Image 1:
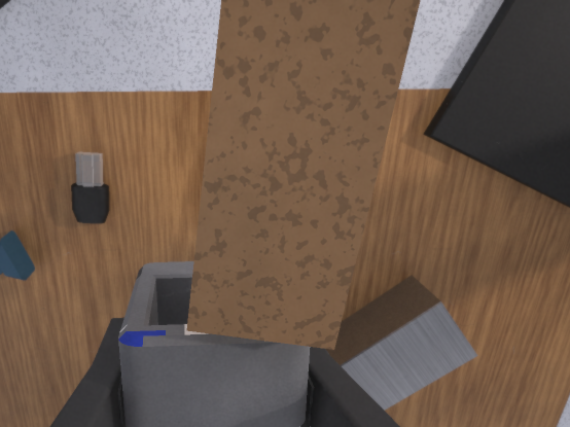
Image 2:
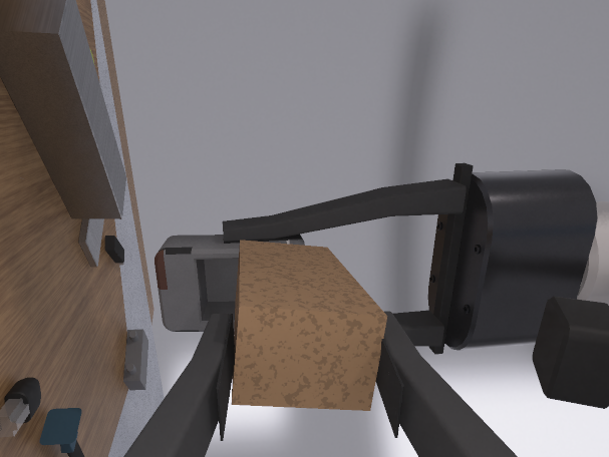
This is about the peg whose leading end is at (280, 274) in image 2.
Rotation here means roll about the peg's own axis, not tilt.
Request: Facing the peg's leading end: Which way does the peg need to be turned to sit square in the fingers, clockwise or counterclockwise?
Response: clockwise
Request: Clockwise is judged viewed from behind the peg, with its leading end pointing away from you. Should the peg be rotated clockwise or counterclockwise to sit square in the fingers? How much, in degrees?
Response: 6 degrees counterclockwise
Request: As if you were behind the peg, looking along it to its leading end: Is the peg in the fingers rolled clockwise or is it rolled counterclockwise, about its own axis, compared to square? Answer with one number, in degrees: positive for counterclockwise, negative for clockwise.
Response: -6
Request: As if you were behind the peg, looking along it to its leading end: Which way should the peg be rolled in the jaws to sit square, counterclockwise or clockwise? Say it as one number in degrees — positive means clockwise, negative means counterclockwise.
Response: -6
